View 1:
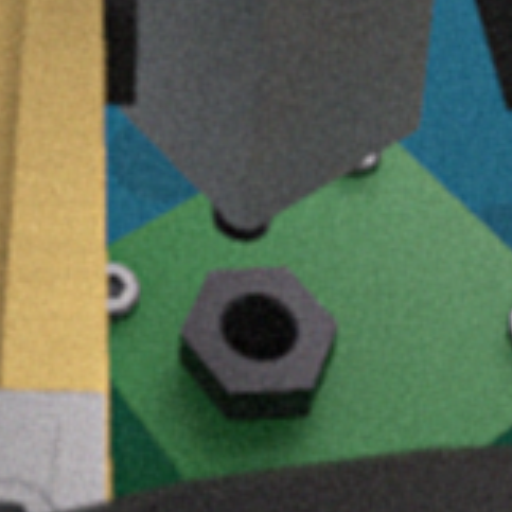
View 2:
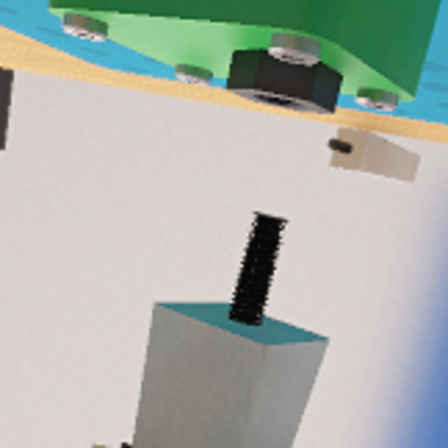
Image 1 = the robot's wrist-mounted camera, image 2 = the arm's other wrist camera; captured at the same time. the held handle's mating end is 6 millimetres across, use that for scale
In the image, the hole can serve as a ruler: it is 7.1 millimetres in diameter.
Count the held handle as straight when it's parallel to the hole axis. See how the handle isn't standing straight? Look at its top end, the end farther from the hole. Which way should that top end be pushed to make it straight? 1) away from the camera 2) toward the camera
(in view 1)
2

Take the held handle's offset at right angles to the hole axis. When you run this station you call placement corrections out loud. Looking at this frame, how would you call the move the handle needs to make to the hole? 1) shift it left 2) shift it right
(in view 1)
2

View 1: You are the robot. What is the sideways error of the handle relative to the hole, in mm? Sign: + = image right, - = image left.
-2.7 mm

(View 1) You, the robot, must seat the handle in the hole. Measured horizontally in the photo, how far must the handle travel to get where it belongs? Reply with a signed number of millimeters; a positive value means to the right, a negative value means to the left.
+2.7 mm

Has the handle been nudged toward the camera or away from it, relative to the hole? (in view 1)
Away from it

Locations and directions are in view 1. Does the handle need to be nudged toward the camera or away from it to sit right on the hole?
Toward it

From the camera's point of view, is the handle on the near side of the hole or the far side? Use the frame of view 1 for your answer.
The far side.
